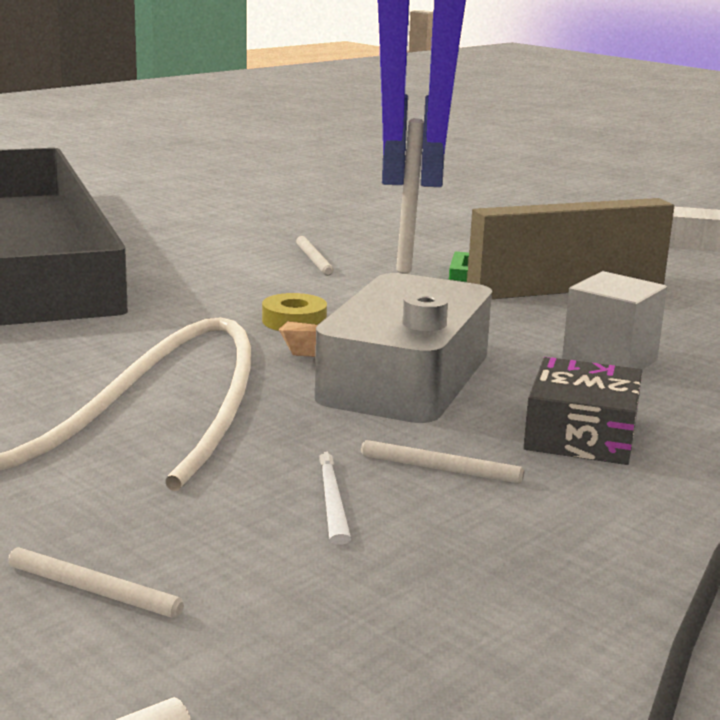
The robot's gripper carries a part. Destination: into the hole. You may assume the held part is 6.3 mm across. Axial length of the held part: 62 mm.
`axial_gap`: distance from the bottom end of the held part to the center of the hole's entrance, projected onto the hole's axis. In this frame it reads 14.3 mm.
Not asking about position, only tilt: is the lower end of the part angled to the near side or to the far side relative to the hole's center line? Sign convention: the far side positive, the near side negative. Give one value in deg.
-2.9
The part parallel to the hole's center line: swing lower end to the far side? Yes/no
Yes
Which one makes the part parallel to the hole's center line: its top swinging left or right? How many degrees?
Left, 1.9°
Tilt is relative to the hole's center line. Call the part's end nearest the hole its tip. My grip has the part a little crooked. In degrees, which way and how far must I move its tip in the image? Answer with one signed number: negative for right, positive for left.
-1.9°
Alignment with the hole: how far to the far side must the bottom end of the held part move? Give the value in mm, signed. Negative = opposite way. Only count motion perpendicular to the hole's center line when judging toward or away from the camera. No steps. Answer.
10.2
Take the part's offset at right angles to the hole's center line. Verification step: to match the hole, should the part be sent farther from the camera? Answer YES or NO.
YES
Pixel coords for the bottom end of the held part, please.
(403, 272)
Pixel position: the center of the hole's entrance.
(426, 299)
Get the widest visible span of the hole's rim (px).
17 px
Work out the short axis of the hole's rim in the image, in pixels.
5 px
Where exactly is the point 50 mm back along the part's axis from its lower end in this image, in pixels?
(414, 149)
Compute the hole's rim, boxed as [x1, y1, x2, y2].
[417, 296, 434, 302]
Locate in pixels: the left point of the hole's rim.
(417, 299)
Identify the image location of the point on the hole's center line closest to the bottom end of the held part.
(427, 266)
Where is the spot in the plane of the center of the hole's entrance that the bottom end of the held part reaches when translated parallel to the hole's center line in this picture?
(402, 306)
